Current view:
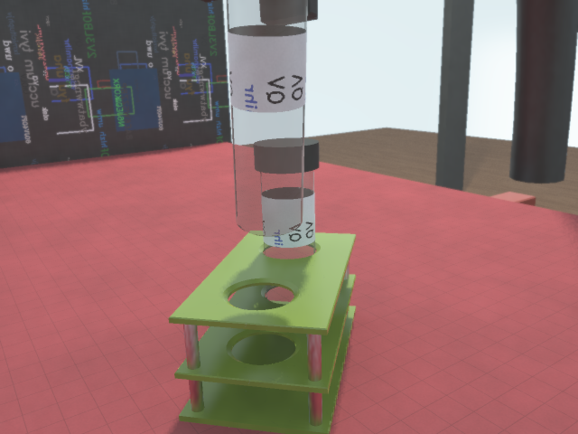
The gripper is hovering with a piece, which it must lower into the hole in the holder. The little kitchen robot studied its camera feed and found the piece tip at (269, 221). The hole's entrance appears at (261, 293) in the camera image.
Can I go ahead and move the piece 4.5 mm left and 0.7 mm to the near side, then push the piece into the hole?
No. Tilt the piece's rear end 12° to the far side, pivoting on its tip. Then make that move, and slide it straight in.
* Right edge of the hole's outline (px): (294, 291)
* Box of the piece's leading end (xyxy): [239, 208, 299, 236]
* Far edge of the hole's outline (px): (260, 280)
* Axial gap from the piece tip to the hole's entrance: 28.6 mm
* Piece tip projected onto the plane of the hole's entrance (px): (272, 291)
